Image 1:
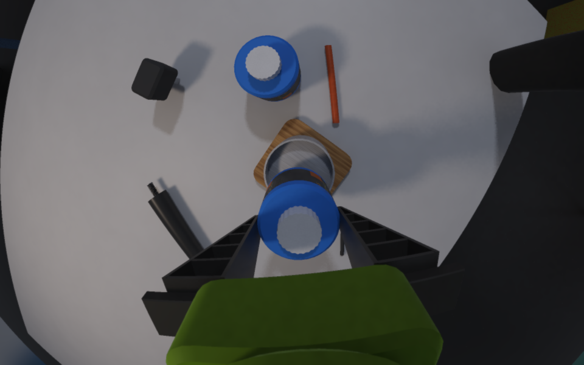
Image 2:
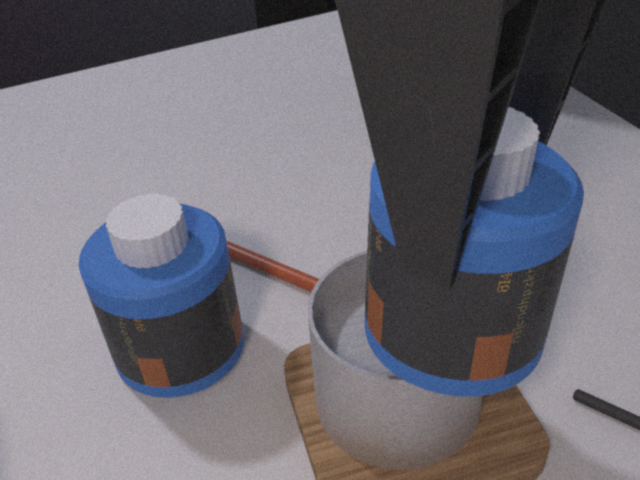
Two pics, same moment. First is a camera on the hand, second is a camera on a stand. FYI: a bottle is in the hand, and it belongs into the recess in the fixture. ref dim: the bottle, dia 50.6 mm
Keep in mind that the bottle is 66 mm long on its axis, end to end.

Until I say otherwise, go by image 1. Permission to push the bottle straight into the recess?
No. Swing the bottle's rear end 3.6° left, pivoting on its leading end. Shift the bottle 18.8 mm toward the top of the picture. Then push it straight in.
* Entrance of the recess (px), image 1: [299, 174]
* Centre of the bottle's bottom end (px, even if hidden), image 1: [297, 198]
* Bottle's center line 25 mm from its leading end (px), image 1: [298, 208]
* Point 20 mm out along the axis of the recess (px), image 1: [297, 180]
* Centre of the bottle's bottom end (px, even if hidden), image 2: [452, 332]
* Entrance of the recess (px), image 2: [399, 306]
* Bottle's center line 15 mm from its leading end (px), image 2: [457, 293]
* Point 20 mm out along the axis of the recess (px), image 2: [400, 257]
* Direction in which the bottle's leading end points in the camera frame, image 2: [0.01, 0.79, 0.61]
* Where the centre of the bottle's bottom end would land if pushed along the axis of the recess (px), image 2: [451, 335]
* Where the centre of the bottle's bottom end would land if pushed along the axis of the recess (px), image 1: [297, 197]

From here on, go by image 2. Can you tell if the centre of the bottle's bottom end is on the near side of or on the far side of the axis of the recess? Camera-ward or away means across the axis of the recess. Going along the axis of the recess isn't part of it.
Near side

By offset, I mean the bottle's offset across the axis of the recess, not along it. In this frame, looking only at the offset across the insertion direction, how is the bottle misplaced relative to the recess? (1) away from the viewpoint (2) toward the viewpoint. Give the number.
2
